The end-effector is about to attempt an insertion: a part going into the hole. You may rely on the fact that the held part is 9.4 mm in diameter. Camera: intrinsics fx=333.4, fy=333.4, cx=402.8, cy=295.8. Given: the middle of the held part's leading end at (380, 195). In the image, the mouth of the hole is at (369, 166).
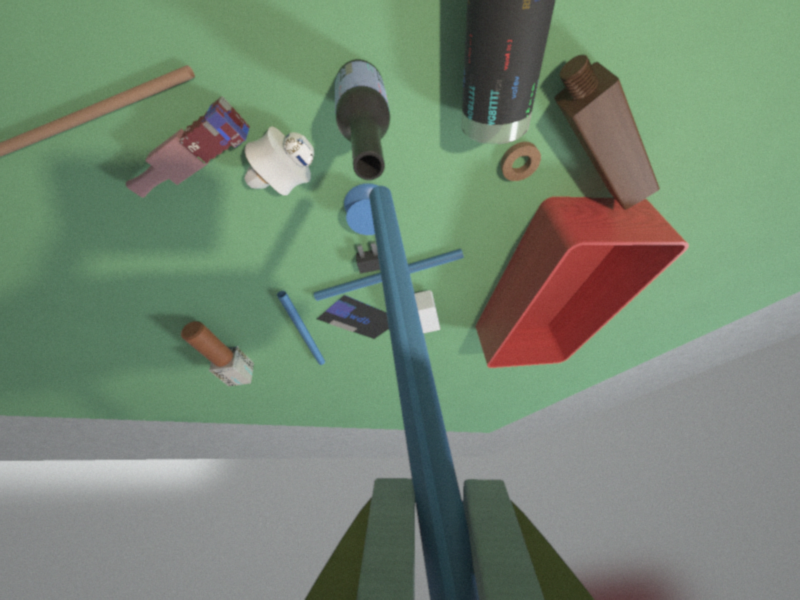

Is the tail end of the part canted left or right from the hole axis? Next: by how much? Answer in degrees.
1 degree right

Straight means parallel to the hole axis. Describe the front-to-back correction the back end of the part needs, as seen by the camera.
Leaning away from the camera

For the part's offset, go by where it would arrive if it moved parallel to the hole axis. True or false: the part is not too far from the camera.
False

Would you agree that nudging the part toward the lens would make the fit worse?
No

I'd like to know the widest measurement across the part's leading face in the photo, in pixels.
22

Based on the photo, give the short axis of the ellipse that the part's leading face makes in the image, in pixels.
20

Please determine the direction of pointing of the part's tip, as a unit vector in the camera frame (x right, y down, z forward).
[-0.15, -0.75, 0.64]

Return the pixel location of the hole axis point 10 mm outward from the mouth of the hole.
(370, 180)

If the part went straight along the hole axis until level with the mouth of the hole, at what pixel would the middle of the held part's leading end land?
(376, 171)

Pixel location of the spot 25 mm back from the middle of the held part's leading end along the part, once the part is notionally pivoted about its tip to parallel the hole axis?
(386, 236)

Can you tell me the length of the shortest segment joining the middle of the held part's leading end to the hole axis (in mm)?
4.2
